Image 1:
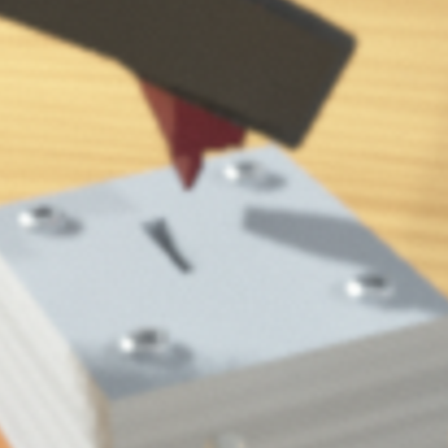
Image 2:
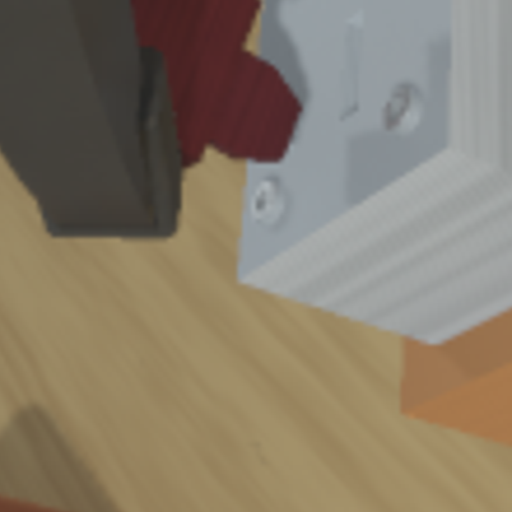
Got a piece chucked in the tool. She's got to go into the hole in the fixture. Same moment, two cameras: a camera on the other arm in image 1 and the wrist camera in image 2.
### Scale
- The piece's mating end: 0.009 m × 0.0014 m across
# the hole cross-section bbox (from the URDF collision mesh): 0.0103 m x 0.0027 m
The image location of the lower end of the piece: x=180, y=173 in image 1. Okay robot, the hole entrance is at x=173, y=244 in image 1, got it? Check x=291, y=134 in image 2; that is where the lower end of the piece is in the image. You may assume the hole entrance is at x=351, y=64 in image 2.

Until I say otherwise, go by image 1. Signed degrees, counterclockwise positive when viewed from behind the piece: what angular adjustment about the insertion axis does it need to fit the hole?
+8
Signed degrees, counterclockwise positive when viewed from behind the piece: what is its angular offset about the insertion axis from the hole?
-8
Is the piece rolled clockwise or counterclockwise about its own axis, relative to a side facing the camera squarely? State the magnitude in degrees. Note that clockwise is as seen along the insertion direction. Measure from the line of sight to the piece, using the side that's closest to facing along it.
17 degrees counterclockwise
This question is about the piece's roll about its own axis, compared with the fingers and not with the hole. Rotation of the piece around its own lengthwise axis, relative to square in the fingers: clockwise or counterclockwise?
Clockwise
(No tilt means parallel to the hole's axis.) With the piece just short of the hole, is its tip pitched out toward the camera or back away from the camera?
Back away from the camera
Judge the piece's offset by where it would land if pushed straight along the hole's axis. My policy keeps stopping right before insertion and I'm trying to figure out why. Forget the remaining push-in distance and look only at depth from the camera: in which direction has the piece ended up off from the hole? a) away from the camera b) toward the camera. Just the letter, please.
a
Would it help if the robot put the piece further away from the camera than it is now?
No
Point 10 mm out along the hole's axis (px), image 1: x=169, y=141
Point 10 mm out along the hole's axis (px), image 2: x=252, y=24
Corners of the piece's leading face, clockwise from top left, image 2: x=298, y=109, x=302, y=106, x=284, y=159, x=279, y=162
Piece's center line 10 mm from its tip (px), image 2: x=192, y=77
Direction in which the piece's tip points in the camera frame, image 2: [0.80, 0.44, 0.40]
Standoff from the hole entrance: 3.3 mm
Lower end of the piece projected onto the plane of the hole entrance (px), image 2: x=324, y=146
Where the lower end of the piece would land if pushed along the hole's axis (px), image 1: x=181, y=206
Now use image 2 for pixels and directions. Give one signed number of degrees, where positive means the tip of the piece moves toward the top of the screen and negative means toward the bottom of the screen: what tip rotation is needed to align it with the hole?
9
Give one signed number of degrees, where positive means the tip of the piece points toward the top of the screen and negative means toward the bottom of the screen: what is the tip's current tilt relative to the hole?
-9
